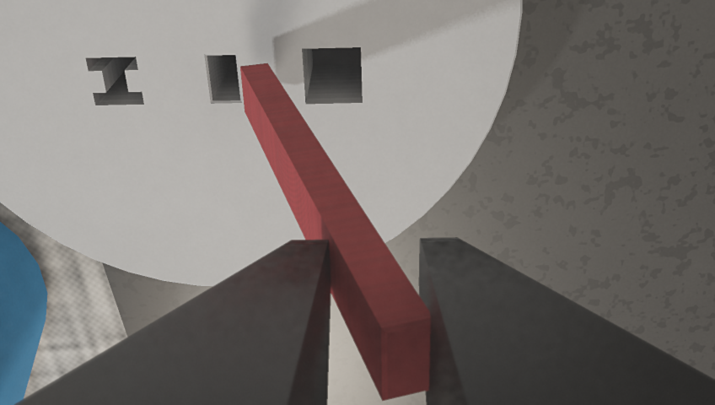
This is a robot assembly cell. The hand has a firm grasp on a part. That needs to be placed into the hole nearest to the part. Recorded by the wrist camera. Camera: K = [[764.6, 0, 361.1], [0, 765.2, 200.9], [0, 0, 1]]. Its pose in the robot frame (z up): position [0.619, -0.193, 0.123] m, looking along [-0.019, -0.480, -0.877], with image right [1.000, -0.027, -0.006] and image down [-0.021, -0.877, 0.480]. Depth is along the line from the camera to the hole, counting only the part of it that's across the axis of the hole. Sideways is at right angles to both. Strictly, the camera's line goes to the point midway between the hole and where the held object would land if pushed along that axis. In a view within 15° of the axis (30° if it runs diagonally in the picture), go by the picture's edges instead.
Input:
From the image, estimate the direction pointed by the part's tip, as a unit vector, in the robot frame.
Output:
[-0.30, -0.01, -0.95]

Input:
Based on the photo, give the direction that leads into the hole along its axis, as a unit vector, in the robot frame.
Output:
[0.00, 0.00, -1.00]

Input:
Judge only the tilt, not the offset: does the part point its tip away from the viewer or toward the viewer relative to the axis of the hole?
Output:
away

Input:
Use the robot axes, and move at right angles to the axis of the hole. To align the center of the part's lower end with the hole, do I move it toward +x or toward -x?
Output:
-x

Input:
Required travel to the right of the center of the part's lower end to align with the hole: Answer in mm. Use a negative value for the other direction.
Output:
-6

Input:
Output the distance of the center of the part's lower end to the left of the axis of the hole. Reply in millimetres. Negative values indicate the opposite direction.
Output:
-6

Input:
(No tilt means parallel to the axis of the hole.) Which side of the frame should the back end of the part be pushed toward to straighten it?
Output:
Left

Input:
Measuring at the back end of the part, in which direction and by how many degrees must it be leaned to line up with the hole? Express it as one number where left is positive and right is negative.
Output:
+15°

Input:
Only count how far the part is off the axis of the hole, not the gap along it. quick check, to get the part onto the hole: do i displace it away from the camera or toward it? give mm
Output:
away from the camera, 4 mm

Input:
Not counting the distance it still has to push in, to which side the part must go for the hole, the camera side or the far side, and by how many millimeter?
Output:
To the far side, 4 mm.
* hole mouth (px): (223, 78)
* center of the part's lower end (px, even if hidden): (255, 86)
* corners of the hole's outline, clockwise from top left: (206, 56), (235, 55), (240, 101), (212, 101)
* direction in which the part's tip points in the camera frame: [-0.29, -0.44, 0.85]
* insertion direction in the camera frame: [0.01, -0.48, 0.88]
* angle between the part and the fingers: 17°
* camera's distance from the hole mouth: 14.2 cm
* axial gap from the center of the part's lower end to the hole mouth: 6 mm
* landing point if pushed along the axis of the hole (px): (259, 75)
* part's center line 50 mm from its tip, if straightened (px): (200, 237)
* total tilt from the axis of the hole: 17°
